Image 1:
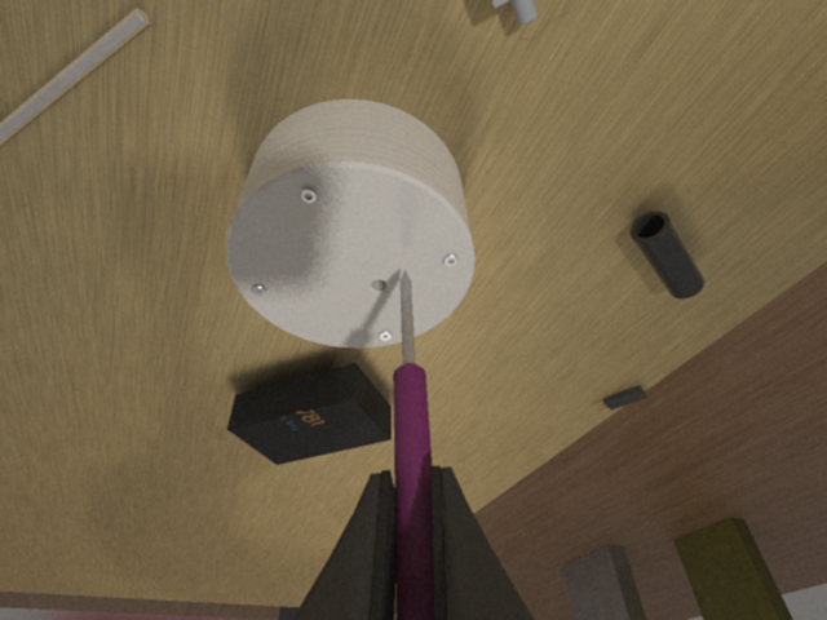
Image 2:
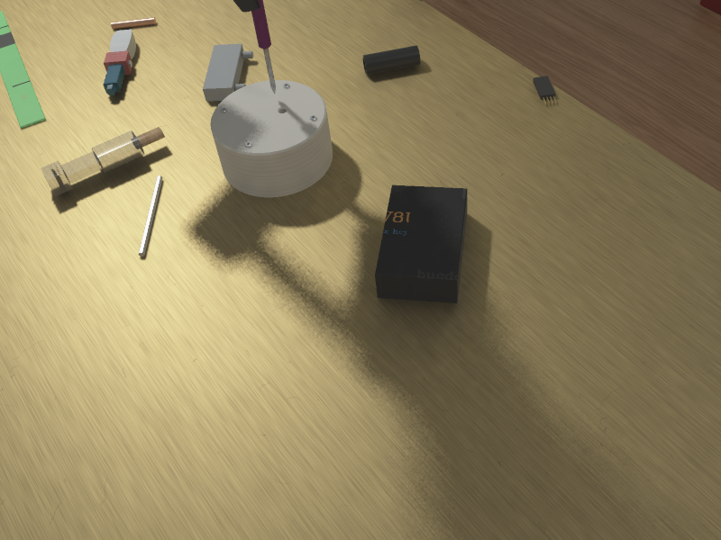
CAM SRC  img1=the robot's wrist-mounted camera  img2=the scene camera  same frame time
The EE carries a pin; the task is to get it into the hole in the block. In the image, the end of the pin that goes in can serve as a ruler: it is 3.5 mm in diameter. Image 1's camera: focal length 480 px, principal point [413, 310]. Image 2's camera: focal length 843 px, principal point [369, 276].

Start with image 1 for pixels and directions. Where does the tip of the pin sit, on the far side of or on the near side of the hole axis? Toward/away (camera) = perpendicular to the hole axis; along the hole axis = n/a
Near side
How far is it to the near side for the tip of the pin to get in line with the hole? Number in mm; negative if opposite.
-11.7
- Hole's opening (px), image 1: [379, 287]
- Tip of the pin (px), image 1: [405, 270]
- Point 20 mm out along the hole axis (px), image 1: [378, 332]
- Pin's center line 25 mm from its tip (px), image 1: [407, 330]
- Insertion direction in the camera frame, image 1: [-0.04, -0.73, 0.68]
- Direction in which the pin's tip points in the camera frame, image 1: [-0.04, -0.73, 0.68]
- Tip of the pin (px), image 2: [274, 93]
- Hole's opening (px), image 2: [282, 110]
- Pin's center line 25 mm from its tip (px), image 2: [268, 63]
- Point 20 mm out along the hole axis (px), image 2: [277, 86]
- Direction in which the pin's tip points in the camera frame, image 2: [0.08, 0.65, 0.76]
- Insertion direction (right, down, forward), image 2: [0.08, 0.64, 0.76]
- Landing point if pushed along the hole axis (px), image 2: [275, 98]
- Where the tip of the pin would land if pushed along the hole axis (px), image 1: [404, 261]
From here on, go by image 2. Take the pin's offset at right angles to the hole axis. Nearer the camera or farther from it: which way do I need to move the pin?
Nearer the camera.
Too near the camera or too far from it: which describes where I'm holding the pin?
Too far from it.
